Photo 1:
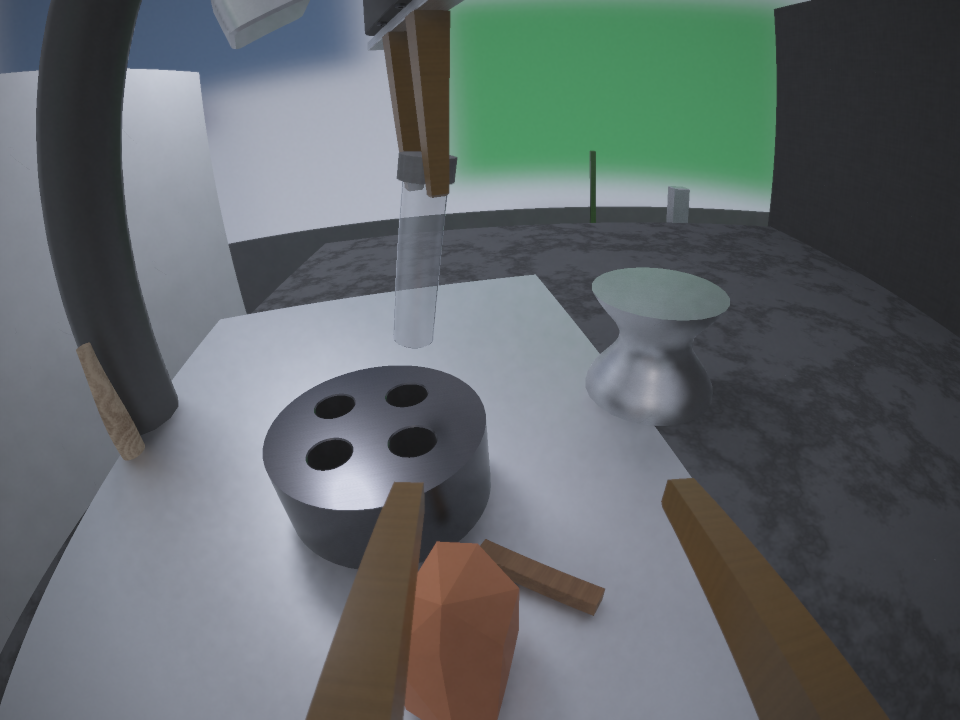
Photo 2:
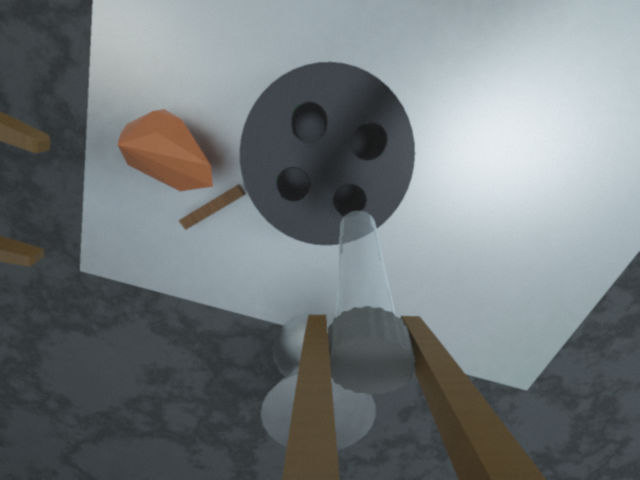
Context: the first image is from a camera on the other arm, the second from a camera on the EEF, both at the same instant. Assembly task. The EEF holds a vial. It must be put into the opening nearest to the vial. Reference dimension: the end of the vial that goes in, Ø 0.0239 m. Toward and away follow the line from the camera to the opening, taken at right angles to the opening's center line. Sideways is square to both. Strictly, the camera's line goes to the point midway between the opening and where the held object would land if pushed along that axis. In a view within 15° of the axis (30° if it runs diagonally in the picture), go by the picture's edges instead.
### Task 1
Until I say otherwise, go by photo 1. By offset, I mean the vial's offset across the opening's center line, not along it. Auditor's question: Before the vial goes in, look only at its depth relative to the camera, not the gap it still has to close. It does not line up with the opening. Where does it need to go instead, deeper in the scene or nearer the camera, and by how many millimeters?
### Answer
Nearer the camera, 4.0 mm
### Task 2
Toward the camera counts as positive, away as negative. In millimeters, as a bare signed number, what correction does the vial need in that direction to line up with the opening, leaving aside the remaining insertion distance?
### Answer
4.0
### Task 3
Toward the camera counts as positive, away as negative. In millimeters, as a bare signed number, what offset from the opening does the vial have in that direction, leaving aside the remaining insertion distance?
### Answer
-4.0
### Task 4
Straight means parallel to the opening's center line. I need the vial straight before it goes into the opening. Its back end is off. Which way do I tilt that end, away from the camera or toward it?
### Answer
Away from the camera.
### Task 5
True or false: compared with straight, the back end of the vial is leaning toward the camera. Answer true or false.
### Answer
true
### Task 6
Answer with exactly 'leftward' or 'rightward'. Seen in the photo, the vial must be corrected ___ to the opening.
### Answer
leftward
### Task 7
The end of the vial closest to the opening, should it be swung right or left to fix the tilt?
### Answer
It should be swung right.
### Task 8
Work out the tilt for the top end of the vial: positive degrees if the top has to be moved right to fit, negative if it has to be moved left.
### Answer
-11°
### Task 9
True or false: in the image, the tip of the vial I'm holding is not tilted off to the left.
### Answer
False
